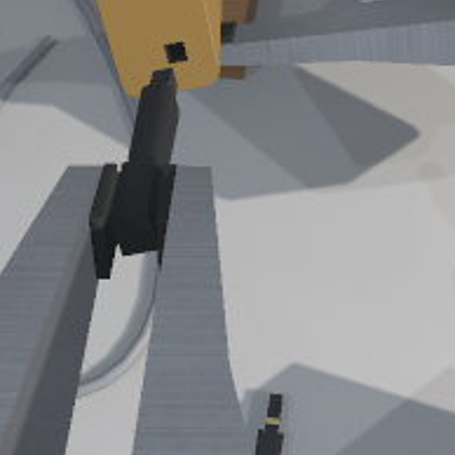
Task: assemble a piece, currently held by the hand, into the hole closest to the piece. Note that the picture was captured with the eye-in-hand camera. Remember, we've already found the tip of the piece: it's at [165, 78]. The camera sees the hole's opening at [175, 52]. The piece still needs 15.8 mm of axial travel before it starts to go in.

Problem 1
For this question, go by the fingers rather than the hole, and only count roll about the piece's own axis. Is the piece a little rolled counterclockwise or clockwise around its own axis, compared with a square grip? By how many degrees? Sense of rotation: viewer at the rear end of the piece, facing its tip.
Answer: Hard to tell from this view: somewhere between 1° counterclockwise and 33° counterclockwise. I'd look again from closer, or from another side.
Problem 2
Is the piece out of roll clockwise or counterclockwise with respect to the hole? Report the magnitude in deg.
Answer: Can't tell exactly from this view: somewhere between 3° clockwise and 29° counterclockwise. A closer look or another angle would help.
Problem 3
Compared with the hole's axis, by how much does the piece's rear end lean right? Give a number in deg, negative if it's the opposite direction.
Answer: 0
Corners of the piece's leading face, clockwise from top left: [152, 71], [172, 66], [177, 85], [158, 89]
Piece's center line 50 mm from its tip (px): [139, 210]
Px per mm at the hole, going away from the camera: 4.3
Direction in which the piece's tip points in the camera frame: [-0.01, -0.57, 0.82]
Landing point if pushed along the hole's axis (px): [170, 49]
